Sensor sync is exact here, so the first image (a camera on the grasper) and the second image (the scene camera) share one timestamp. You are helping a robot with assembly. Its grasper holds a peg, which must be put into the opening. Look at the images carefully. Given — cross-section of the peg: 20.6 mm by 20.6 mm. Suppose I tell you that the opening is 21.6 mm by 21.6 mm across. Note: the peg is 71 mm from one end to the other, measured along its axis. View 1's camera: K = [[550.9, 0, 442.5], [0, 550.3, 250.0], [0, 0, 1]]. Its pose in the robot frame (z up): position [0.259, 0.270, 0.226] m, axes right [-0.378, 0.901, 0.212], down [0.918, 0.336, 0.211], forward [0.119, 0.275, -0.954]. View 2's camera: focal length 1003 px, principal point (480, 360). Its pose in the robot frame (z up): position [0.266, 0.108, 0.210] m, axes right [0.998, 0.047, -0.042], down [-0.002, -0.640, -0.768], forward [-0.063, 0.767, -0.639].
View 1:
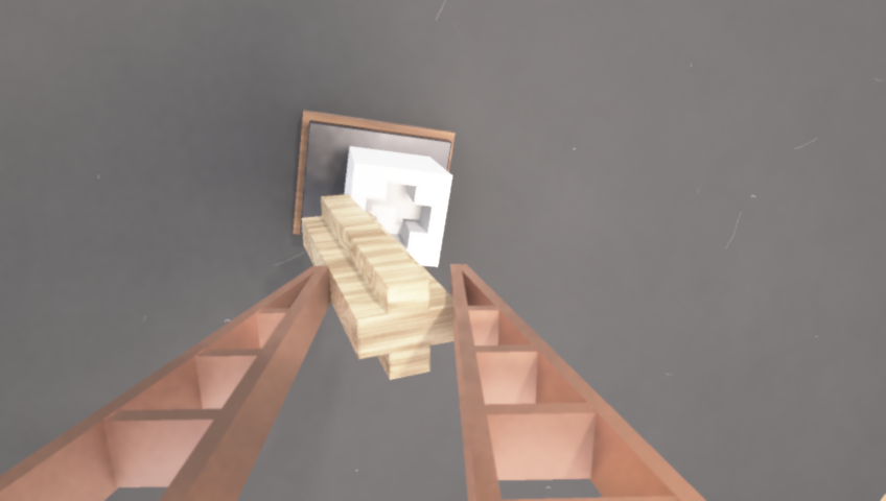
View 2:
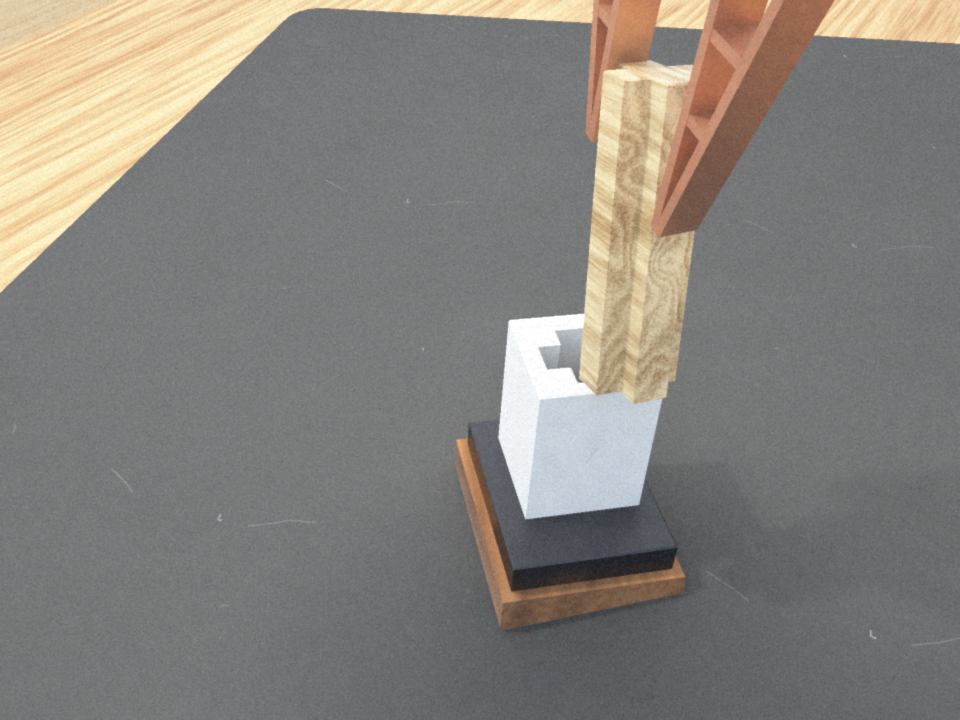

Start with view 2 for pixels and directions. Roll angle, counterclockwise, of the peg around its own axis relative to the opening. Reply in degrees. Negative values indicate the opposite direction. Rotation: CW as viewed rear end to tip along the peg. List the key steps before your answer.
Across its tip, its midline runs from (587, 388) to (665, 373)
Matched to the opening, that would run from (584, 384) to (668, 377)
So it's rolled about 9° counterclockwise
=> 9

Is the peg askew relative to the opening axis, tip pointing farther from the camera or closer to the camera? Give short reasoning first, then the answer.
If it were straight, the peg would be seen about 51° from end-on
It's seen about 61° from end-on
Its rear end leans 61 - 51 = 10° farther from the camera, so its tip points closer to the camera
=> Closer

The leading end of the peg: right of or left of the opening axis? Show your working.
Tip at (626, 380), opening at (584, 351)
Gap along the axis ≈ 6.0 mm
Pushed straight in, it lands at (623, 400)
Its miss has a component of 46.5 px right
Scale that way ≈ 4.15 px/mm
Offset = 46.5 / 4.15 = 11.2 mm
=> Right

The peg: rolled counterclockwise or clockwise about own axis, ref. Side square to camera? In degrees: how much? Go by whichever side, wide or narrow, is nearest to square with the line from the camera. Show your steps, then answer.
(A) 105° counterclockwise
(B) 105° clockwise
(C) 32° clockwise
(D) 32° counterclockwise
Across its tip, its midline runs from (587, 388) to (665, 373)
Square to the camera, that would run from (582, 376) to (671, 385)
So it's rolled about 32° counterclockwise
=> D

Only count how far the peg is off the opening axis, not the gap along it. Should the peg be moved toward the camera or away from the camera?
away from the camera

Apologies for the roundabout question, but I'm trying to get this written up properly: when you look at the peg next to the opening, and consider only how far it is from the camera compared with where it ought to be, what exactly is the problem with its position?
It's too close to the camera
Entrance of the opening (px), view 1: (398, 217)
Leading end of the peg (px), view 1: (336, 227)
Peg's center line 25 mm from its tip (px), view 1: (355, 254)
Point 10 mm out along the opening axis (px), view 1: (402, 225)
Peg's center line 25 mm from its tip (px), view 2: (637, 281)
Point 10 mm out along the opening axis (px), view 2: (589, 319)
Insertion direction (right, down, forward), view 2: [-0.05, 0.78, 0.62]
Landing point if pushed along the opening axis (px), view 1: (336, 222)
